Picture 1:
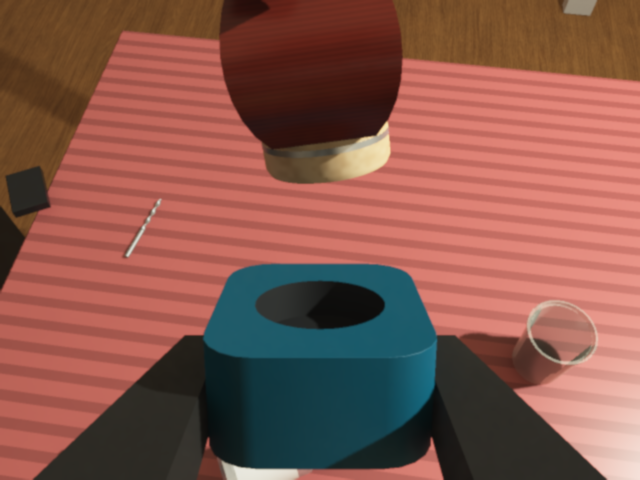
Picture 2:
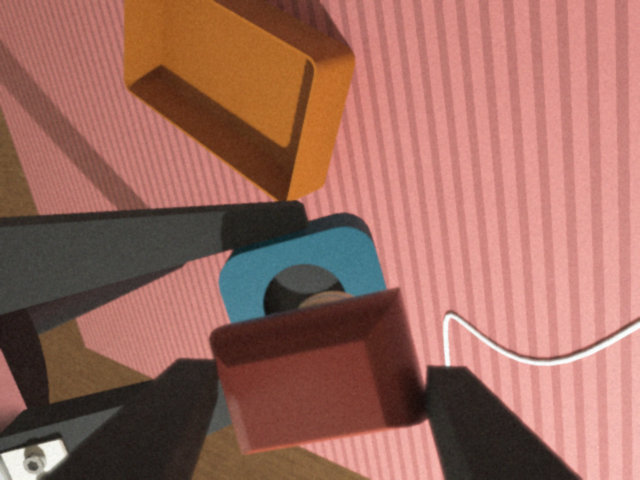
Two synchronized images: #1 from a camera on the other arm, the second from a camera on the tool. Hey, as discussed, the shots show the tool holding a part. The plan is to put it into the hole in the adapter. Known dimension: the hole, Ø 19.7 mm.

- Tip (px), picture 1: (328, 163)
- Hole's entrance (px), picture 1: (320, 302)
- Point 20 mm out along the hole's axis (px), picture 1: (320, 171)
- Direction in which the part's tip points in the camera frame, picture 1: [0.13, 0.91, 0.40]
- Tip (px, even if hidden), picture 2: (336, 336)
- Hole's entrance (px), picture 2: (305, 304)
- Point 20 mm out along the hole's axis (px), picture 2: (301, 339)
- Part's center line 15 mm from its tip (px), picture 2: (322, 363)
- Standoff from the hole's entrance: 20 mm
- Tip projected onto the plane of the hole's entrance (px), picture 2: (335, 302)
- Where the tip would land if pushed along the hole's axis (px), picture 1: (327, 286)

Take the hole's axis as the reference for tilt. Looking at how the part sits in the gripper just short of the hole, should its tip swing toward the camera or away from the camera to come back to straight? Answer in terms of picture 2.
Its tip should swing 5° toward the camera.

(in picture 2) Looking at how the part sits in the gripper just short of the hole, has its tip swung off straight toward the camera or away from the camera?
Its tip has swung 5° away from the camera.

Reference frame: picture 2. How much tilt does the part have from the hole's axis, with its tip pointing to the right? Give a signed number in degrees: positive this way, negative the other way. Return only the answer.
10

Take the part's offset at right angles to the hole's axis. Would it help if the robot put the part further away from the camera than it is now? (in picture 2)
Yes

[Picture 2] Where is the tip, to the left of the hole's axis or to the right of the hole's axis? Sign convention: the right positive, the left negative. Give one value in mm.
7

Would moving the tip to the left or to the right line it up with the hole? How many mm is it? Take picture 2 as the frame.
7 mm left
